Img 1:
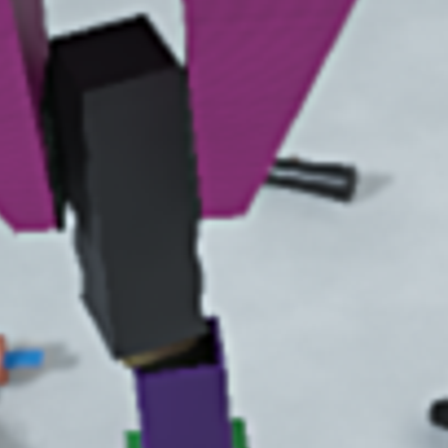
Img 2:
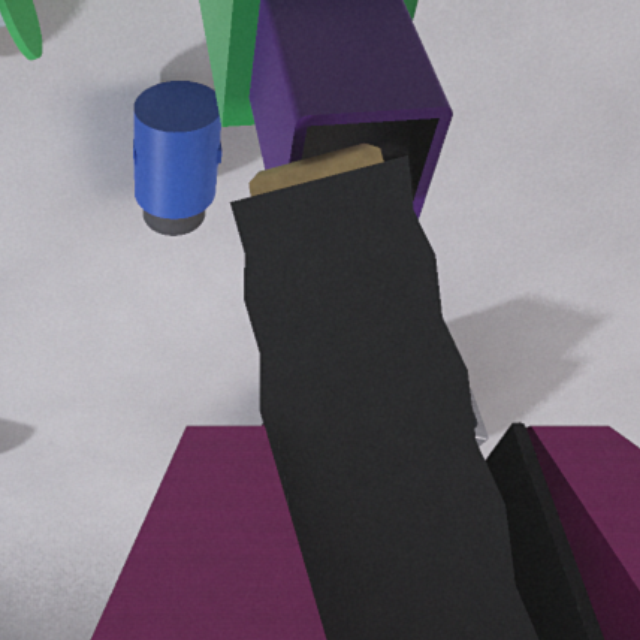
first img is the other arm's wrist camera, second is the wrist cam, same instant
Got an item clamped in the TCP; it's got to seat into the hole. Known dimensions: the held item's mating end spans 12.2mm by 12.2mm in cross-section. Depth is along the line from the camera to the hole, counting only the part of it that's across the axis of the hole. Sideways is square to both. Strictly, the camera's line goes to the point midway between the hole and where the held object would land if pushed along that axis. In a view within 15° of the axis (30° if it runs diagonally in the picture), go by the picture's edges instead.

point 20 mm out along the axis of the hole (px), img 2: x=404, y=317
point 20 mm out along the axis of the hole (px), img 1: x=166, y=243
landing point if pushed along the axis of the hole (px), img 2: x=312, y=179
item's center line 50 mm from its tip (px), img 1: x=119, y=88
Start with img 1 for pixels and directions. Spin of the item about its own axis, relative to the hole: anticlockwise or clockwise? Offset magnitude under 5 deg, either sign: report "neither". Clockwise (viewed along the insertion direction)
anticlockwise
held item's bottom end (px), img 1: x=146, y=340
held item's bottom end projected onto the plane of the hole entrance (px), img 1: x=147, y=350
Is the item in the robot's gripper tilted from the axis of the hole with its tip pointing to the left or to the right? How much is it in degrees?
0 deg
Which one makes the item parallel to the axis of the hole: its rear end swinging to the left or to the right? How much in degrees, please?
0 deg
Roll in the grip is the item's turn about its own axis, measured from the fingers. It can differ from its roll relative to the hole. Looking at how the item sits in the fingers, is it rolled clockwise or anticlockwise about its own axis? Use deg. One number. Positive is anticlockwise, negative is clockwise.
21
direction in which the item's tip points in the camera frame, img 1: [0.03, 0.76, 0.65]
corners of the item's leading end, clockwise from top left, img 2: x=258, y=171, x=364, y=143, x=370, y=211, x=273, y=235
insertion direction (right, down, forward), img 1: [0.05, 0.84, 0.54]
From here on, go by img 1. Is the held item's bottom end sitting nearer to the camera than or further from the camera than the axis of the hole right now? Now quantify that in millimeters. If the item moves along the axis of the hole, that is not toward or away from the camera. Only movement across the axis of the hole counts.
nearer, 0.1 mm
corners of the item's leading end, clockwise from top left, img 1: x=106, y=329, x=164, y=311, x=187, y=350, x=127, y=369
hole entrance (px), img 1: x=176, y=346
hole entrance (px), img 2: x=359, y=175
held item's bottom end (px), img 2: x=316, y=192
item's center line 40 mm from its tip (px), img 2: x=392, y=564
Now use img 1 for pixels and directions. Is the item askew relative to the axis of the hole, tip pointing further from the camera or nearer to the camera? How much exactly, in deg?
further, 8 deg
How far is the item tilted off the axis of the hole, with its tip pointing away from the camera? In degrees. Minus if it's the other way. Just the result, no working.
8
